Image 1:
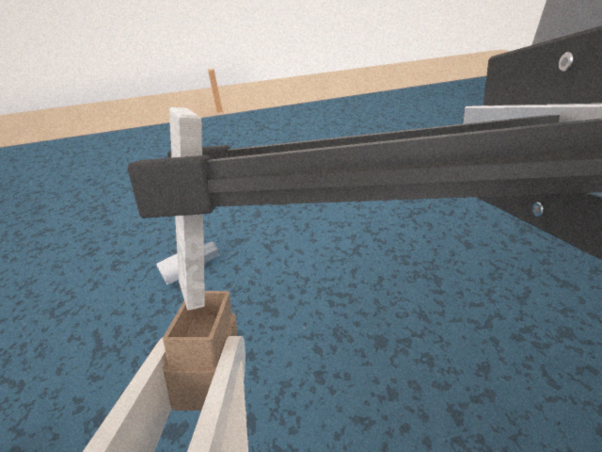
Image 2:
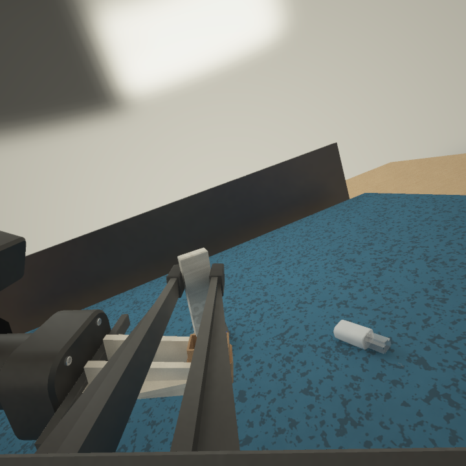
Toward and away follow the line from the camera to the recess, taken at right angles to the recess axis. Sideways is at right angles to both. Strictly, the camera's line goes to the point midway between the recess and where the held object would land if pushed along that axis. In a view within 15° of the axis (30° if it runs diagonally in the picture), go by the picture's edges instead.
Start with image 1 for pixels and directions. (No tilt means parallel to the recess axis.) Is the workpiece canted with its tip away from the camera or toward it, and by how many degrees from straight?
Tip away from the camera, 4.5°
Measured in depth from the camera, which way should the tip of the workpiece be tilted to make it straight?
Toward the camera
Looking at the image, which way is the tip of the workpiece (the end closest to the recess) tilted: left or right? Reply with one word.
left
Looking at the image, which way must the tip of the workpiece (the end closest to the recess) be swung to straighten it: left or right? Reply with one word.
right
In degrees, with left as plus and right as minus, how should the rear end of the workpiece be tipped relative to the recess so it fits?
+4.9°
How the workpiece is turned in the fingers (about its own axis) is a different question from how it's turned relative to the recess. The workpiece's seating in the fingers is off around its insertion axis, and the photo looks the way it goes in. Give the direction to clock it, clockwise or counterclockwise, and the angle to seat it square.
clockwise, 28.5°
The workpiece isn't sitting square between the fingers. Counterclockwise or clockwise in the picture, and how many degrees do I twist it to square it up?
Clockwise, 28.5°
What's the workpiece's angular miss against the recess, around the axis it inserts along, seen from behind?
28.2 degrees counterclockwise
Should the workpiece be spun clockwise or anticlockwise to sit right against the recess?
clockwise
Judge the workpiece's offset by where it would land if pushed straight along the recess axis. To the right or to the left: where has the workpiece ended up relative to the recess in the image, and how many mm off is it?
To the left, 1.7 mm
